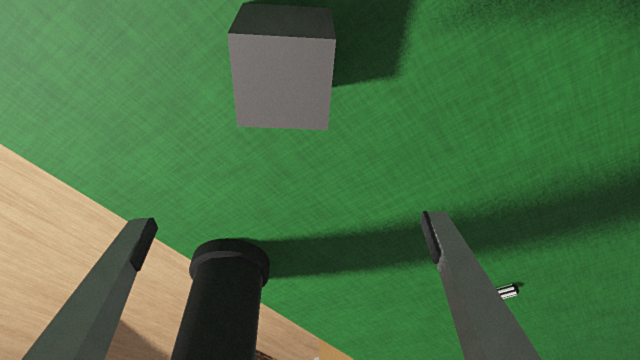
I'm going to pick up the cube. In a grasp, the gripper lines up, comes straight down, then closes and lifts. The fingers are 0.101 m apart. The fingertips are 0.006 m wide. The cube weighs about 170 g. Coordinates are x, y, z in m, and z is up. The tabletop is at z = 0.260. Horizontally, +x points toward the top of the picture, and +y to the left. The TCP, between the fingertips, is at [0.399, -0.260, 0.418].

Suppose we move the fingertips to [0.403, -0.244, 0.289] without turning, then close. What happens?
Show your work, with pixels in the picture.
Open fingertips: [194, 69] and [349, 66]
Their height above the table: 0.029 m
Way in: clear.
The fingers overlap it by 0.028 m from their tips.
Width at the pads: 0.057 m
Once gripped, the pads press on it head-on.
Weight: about 170 g
Center of mass: [284, 66], 0.001 m horizontally from the middle of where it's gripped
The pads can hold that.
Answer: It's held firmly, and lifts cleanly.
